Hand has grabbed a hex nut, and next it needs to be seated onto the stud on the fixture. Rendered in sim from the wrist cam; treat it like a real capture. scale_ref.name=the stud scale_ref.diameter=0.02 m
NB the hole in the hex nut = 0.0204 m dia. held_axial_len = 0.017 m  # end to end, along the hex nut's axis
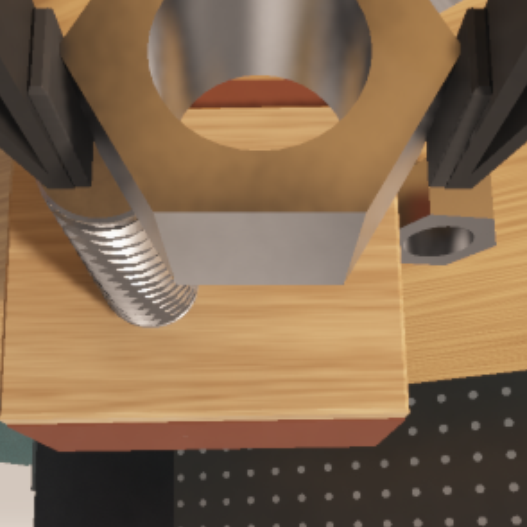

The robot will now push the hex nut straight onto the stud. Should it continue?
Not yet. Move the hex nut 19.6 mm left and 13.2 mm away from the camera. Then guide it straight on.
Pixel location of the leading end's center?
(259, 154)
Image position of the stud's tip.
(100, 157)
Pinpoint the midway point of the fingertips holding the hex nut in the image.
(259, 153)
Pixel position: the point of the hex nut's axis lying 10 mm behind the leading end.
(259, 98)
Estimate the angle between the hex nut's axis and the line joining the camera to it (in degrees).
31.7
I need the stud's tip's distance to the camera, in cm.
10.4 cm
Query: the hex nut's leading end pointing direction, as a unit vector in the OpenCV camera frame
[0.00, 0.17, 0.99]
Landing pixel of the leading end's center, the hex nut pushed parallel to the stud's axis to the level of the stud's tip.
(259, 215)
